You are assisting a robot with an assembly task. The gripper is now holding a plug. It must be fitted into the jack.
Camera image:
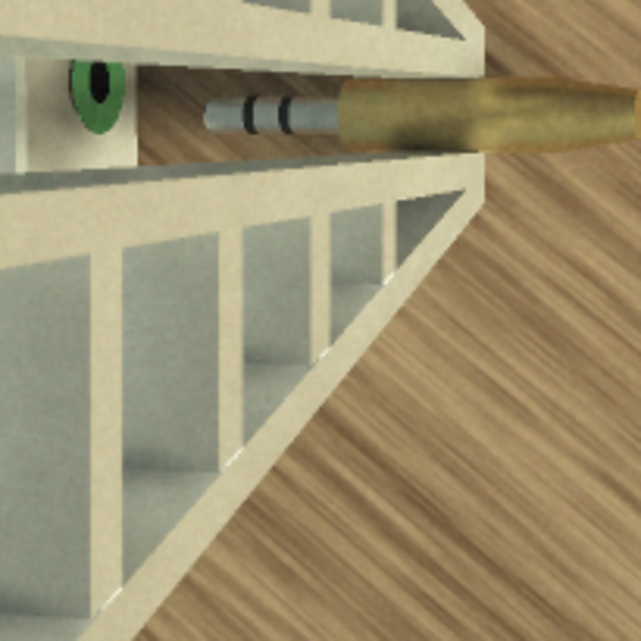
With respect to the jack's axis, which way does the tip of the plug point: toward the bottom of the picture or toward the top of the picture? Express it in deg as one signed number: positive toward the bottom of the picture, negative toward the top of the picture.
0

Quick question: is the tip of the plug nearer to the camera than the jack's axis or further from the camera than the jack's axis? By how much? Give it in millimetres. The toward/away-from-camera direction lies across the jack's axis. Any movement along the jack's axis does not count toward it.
further, 2 mm

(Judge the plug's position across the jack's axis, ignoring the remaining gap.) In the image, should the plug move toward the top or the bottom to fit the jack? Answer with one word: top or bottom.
top

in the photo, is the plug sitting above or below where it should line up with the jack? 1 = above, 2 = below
2
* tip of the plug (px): (208, 115)
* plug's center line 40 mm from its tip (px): (632, 115)
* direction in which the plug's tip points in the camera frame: [-0.97, 0.00, 0.25]
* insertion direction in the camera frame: [-0.97, 0.00, 0.25]
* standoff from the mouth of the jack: 10 mm
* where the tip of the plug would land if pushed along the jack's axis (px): (109, 115)
